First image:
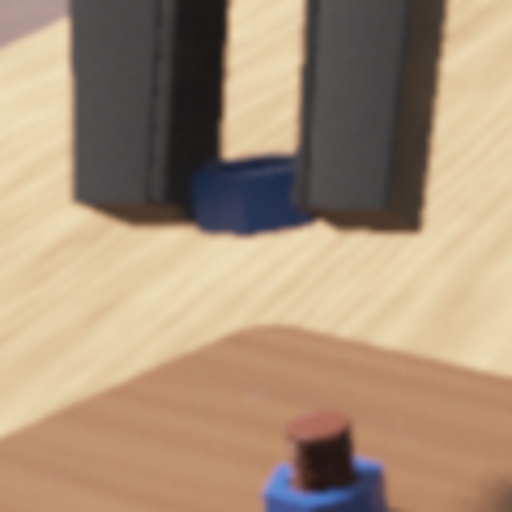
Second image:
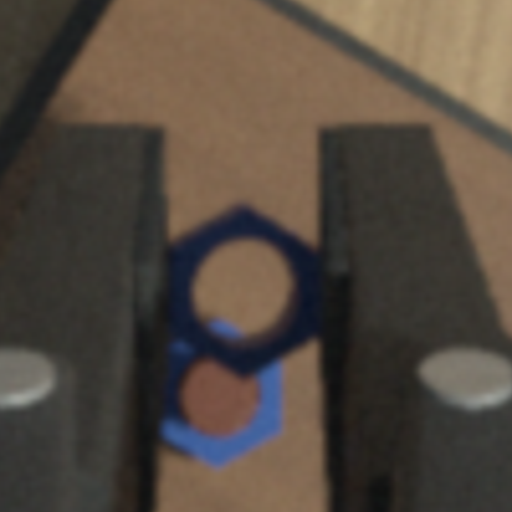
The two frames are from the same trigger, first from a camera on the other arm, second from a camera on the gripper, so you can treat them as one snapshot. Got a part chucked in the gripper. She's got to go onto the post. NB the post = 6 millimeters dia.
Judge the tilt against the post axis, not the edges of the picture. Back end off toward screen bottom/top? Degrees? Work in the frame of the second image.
Toward screen bottom, 6°
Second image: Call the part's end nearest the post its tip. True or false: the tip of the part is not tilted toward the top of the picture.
False
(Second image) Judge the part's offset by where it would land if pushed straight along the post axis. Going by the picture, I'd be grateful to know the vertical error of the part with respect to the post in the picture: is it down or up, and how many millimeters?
Up, 8 mm
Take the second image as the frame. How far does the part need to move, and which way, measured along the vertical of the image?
8 mm toward the bottom
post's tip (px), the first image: [318, 423]
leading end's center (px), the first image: [266, 224]
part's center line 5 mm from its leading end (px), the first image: [258, 164]
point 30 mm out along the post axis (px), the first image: [283, 96]
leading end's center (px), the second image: [239, 284]
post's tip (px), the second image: [220, 396]
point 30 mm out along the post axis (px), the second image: [237, 420]
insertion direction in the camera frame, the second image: [-0.04, 0.22, 0.98]
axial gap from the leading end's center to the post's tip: 21 mm
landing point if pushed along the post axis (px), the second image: [227, 284]
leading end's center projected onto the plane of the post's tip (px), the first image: [292, 462]
